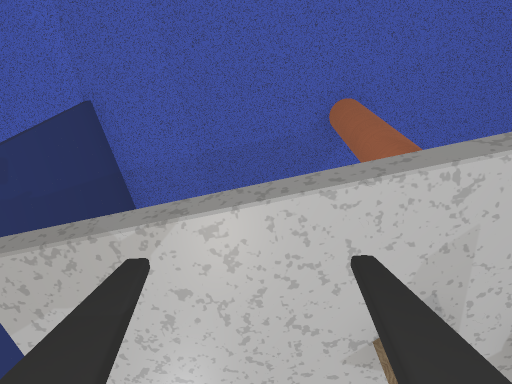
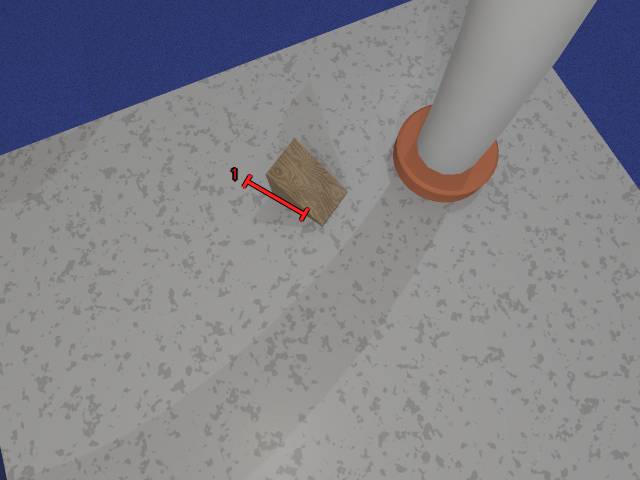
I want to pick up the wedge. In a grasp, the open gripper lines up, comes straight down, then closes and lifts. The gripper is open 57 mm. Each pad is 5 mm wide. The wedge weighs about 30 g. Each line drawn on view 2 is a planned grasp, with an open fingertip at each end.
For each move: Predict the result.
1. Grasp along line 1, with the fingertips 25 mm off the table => The fingers miss it, and close on air.
